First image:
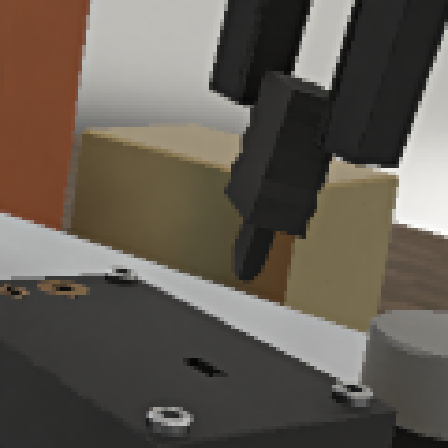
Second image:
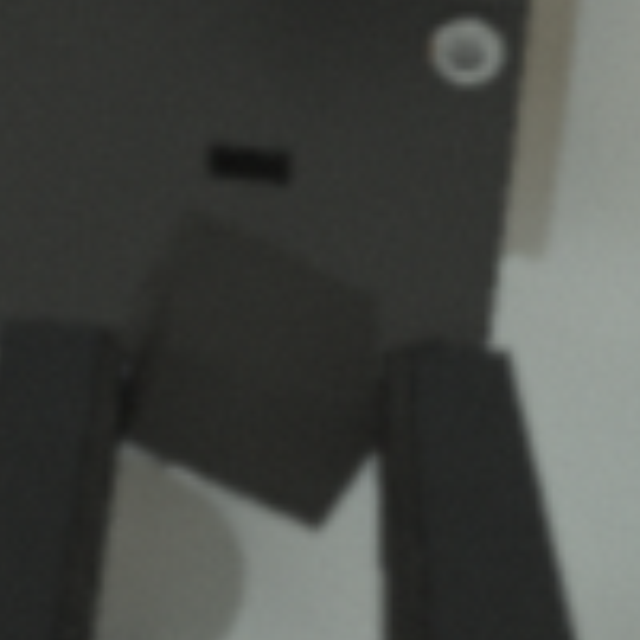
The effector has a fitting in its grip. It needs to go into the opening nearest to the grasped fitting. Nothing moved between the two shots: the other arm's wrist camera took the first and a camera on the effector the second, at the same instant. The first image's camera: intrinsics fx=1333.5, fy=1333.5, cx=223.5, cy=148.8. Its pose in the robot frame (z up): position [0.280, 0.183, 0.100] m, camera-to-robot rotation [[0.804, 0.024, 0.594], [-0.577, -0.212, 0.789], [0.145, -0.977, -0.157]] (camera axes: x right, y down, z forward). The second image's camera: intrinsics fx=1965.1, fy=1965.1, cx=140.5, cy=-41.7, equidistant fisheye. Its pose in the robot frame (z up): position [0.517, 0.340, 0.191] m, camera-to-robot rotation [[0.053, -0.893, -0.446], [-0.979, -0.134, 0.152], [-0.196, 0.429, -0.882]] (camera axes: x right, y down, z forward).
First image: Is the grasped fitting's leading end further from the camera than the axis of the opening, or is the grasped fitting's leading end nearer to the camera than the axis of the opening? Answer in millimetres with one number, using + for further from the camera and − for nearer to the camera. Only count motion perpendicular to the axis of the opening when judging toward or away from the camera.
-1
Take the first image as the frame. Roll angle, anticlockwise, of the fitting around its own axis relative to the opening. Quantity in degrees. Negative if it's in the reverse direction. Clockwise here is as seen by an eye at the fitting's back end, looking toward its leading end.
-26
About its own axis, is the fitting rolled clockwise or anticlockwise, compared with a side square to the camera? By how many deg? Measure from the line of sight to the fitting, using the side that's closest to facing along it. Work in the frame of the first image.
Can't tell exactly from this view: probably between 4 degrees anticlockwise and 42 degrees anticlockwise. A closer look or another angle would help.
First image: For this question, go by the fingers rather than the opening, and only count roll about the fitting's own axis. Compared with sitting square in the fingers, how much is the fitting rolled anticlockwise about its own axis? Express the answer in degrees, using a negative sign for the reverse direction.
-25
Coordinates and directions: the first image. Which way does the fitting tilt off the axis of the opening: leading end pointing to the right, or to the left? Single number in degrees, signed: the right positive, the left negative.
-10
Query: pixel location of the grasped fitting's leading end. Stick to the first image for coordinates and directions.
x=241, y=276
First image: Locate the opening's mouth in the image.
x=203, y=367
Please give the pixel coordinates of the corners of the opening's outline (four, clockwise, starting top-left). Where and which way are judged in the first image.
x=180, y=360, x=198, y=358, x=227, y=374, x=209, y=376
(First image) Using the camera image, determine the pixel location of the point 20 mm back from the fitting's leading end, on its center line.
x=280, y=165
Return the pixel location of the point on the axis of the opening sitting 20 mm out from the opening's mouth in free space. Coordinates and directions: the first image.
x=220, y=253
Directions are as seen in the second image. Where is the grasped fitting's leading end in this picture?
x=257, y=241
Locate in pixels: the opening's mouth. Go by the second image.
x=249, y=164
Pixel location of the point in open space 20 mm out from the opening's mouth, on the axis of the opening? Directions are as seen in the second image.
x=216, y=279
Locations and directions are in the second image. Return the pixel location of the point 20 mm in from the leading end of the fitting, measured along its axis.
x=253, y=351
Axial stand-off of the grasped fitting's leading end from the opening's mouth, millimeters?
17 mm
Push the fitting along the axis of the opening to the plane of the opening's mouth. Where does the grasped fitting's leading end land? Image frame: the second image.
x=282, y=146
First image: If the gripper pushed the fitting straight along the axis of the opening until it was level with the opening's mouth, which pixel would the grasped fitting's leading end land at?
x=226, y=372
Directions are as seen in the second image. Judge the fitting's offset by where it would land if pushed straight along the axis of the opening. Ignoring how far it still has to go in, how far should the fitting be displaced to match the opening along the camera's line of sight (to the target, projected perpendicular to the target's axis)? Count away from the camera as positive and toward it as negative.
+3 mm
